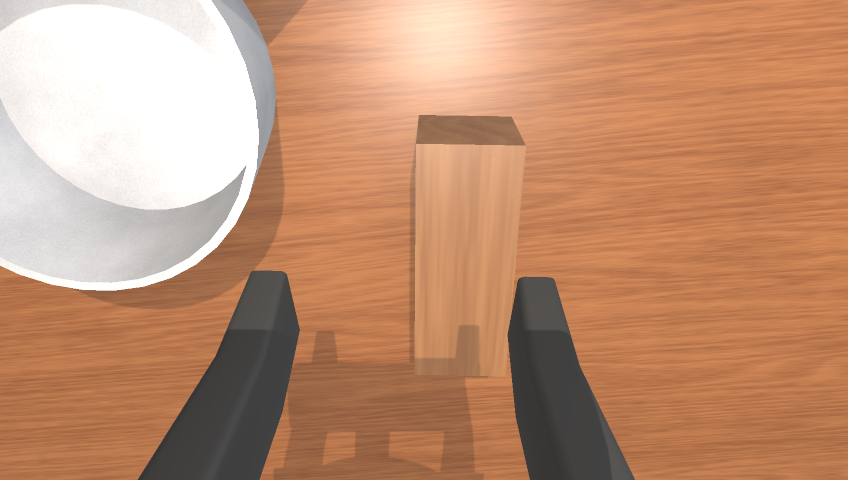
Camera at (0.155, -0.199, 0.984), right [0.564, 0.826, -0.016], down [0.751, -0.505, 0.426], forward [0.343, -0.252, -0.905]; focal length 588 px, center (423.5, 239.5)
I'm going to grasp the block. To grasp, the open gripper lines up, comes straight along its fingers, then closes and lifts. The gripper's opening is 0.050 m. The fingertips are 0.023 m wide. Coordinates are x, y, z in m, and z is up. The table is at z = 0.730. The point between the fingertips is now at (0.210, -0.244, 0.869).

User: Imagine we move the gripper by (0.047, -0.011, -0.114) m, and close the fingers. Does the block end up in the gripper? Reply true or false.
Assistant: true

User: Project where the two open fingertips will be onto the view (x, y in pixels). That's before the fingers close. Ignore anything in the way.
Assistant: (400, 256) and (515, 259)

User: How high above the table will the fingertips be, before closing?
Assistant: 0.025 m

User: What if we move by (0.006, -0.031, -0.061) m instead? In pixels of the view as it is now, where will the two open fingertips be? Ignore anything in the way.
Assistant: (273, 266) and (420, 270)

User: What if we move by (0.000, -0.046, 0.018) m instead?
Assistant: (114, 448) and (340, 453)
